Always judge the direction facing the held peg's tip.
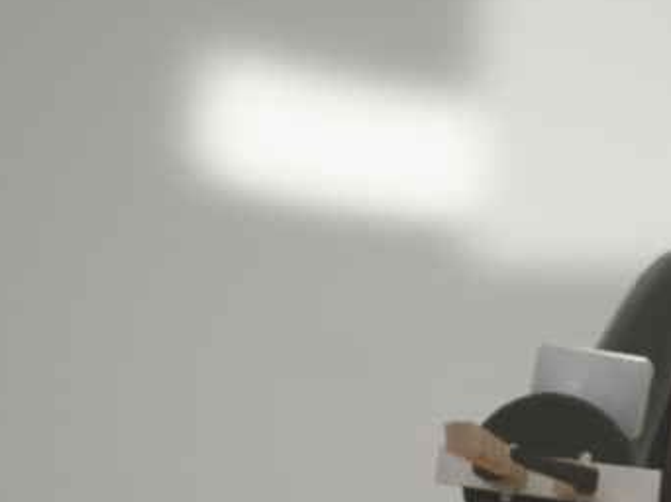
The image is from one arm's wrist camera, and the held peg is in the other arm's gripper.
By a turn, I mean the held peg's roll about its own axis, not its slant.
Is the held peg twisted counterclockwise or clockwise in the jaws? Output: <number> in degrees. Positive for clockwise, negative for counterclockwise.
-9
